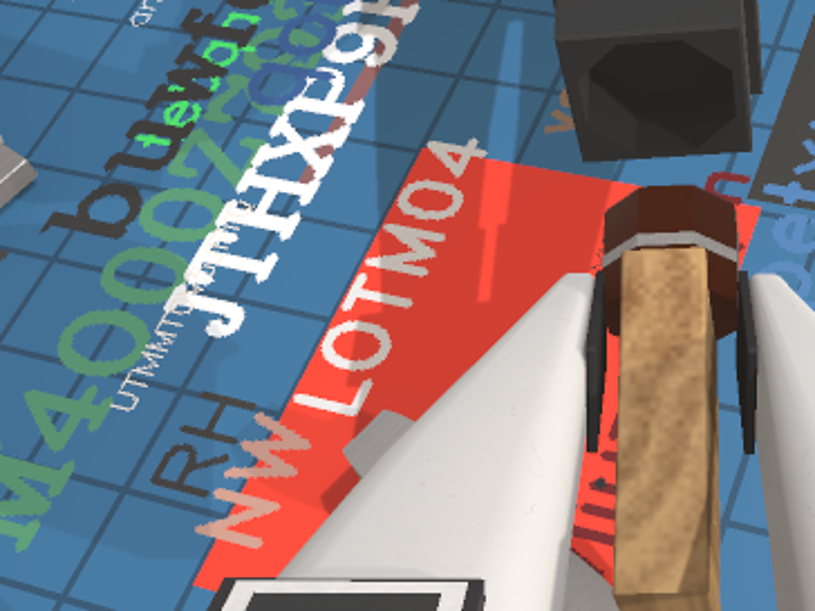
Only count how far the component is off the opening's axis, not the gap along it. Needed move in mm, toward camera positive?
10.9 mm
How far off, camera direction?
10.9 mm too far from the camera.
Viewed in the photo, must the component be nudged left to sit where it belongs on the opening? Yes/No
Yes
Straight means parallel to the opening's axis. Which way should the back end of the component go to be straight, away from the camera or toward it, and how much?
Toward the camera, 7 degrees.
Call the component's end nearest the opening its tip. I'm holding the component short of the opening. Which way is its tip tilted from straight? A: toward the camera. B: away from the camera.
A
